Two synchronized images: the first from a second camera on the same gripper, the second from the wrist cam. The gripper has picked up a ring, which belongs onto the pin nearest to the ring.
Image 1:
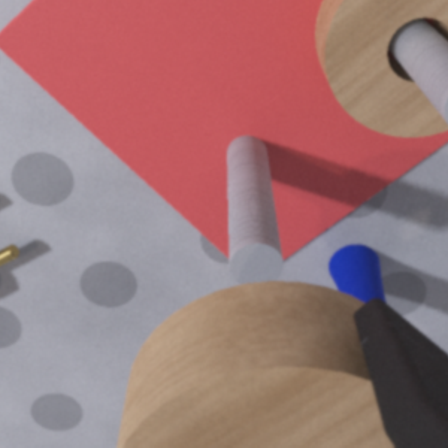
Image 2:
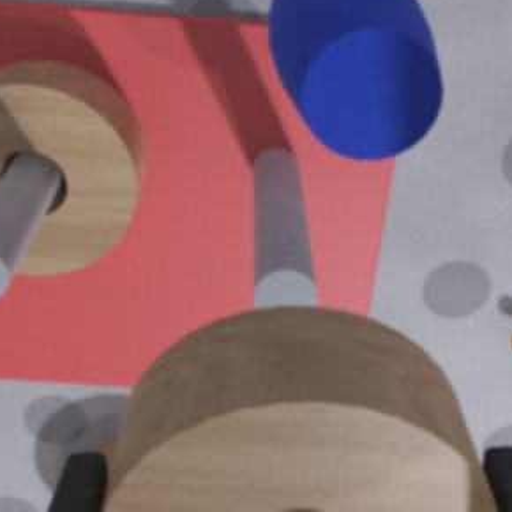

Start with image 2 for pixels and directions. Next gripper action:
It's lined up and straight, so slide it straight on.
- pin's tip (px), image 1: (256, 265)
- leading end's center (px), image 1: (272, 396)
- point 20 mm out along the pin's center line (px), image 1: (262, 336)
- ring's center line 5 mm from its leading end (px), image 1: (275, 423)
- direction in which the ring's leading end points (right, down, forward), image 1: [-0.02, -0.38, 0.93]
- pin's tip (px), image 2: (285, 297)
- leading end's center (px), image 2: (291, 445)
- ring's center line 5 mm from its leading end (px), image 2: (293, 476)
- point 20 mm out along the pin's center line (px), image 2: (291, 377)
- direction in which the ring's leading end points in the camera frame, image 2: [-0.01, -0.36, 0.93]
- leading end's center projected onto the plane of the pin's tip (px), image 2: (281, 295)
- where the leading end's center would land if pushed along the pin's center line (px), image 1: (260, 265)
